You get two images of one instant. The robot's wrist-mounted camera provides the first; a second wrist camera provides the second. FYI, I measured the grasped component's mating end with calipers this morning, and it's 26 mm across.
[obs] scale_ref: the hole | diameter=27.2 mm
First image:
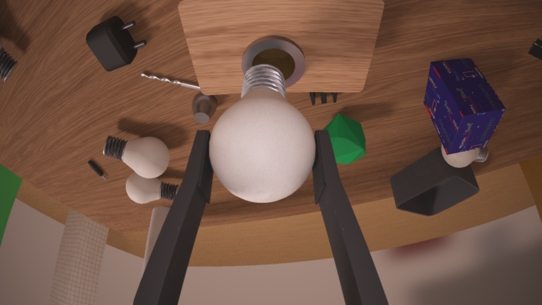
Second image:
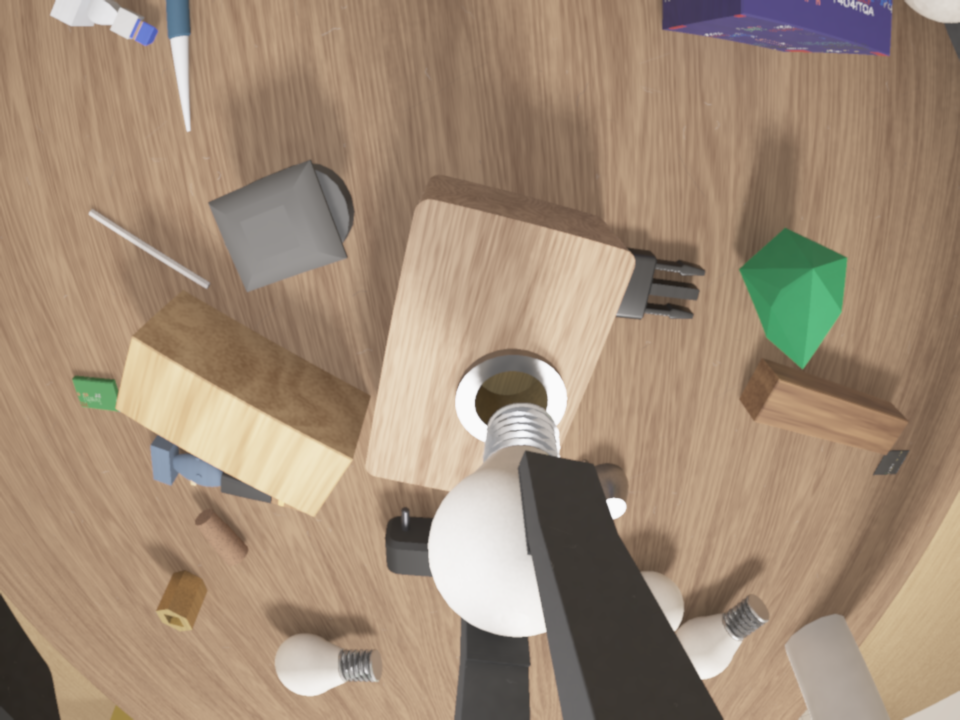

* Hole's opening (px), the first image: [273, 66]
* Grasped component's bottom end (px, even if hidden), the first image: [264, 80]
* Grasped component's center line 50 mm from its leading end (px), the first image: [262, 139]
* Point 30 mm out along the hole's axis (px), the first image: [273, 99]
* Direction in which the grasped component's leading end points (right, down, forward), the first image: [0.00, -0.76, 0.64]
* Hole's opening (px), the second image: [511, 403]
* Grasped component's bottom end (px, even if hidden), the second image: [522, 430]
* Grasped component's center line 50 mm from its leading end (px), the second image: [518, 532]
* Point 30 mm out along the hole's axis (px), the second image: [516, 456]
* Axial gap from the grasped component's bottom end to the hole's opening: 7 mm
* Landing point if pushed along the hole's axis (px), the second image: [520, 419]
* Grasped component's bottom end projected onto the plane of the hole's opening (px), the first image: [264, 73]
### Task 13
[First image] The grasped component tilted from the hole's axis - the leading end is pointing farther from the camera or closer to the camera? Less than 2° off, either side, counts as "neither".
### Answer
Farther
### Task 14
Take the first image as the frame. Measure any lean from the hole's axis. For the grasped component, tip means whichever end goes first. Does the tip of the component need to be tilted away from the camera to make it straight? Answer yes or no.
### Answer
no
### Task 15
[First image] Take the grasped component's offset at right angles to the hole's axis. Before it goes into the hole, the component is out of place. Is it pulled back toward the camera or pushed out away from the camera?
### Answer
Pushed out
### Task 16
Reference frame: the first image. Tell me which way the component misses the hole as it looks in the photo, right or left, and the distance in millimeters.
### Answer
Left, 6 millimeters
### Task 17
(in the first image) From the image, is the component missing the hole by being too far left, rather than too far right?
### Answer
Yes
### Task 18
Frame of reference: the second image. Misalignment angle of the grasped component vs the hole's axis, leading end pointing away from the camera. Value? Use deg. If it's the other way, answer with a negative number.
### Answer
+2.3
